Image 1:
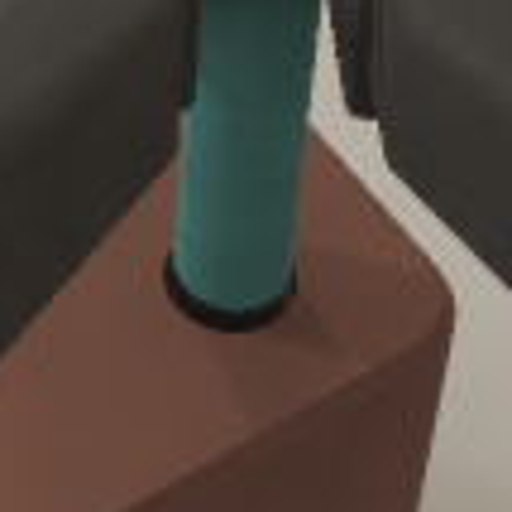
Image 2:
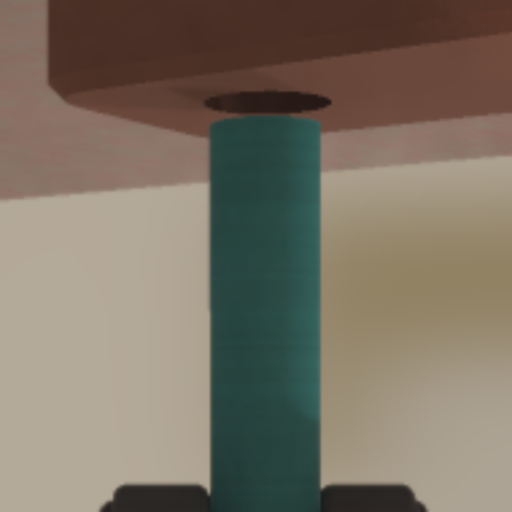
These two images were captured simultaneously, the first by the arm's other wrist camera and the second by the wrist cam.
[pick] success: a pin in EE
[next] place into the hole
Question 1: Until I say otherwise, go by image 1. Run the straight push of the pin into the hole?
Yes. It's lined up and straight, so push it straight in.
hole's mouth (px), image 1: (230,276)
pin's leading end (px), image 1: (233,261)
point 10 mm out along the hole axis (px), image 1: (237,191)
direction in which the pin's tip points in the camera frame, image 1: [-0.01, 0.77, 0.64]
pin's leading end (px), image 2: (265,125)
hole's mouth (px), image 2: (267,103)
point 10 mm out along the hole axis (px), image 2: (266,231)
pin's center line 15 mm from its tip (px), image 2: (264,316)
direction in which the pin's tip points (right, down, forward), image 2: [0.00, -1.00, -0.06]
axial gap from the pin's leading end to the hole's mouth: 1.7 mm
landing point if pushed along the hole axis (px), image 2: (265,103)
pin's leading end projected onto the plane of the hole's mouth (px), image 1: (232,275)
